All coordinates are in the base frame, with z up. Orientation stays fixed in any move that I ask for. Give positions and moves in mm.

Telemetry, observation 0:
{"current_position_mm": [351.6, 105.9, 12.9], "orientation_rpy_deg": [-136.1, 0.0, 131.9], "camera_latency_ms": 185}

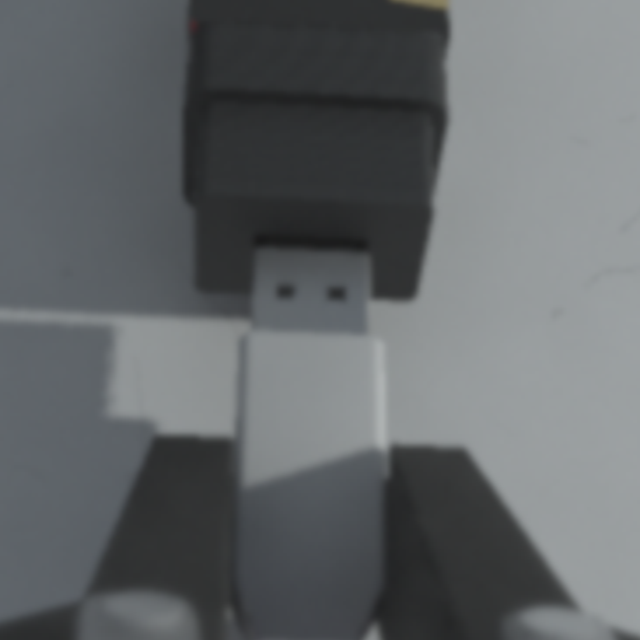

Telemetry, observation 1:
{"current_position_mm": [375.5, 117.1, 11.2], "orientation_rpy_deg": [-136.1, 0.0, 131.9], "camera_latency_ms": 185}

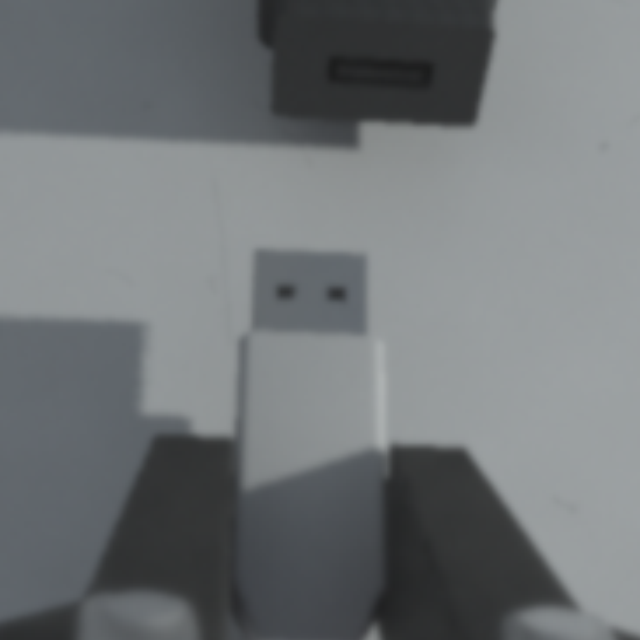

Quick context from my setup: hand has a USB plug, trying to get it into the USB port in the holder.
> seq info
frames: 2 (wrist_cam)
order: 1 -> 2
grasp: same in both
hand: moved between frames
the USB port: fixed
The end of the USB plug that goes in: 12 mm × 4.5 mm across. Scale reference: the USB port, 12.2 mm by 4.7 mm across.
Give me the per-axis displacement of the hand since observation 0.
[23.9, 11.2, -1.7]
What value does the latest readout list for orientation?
[-136.1, 0.0, 131.9]
